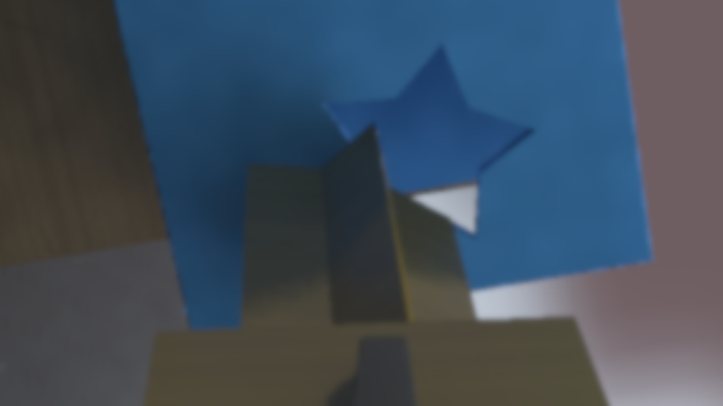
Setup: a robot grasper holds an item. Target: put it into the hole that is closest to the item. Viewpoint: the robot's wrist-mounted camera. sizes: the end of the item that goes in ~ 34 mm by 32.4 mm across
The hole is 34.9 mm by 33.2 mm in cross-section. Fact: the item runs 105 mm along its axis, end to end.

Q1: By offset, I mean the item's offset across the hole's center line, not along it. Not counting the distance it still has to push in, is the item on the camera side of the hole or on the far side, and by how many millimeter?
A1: On the far side, 9 mm.
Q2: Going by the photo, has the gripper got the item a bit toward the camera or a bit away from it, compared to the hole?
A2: A bit away from the camera, 9 mm.
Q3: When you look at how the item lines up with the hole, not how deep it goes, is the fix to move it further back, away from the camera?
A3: No
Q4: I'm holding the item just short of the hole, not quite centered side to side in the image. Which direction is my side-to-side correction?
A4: Rightward.
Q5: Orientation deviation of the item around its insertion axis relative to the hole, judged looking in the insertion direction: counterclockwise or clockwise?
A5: clockwise
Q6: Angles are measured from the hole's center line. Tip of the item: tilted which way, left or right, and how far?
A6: 2° to the left
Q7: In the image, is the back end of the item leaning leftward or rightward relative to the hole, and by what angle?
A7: Rightward, 2°
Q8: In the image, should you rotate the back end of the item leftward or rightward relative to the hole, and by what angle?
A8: Leftward, 2°
